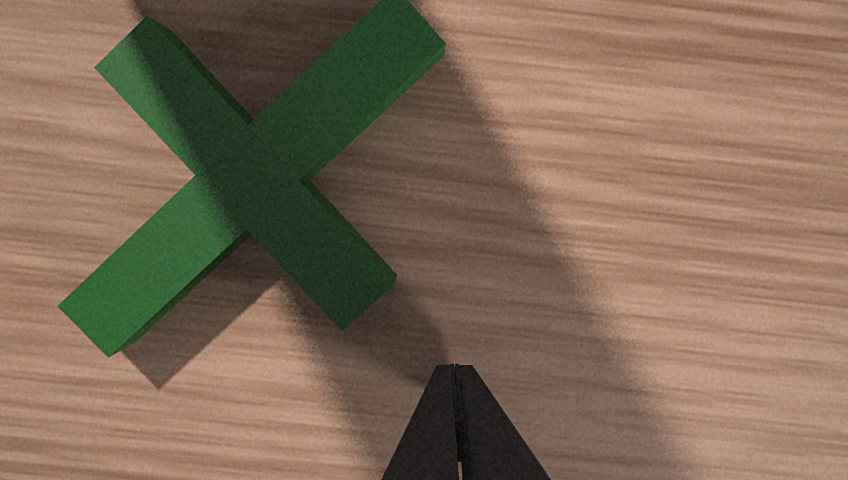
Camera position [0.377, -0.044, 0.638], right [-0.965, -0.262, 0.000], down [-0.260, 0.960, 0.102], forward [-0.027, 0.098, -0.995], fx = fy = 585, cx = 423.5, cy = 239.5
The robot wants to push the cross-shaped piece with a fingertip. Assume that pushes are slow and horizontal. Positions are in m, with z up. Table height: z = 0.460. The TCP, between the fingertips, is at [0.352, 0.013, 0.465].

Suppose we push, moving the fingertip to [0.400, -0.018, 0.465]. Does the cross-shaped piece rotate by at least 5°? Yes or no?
No
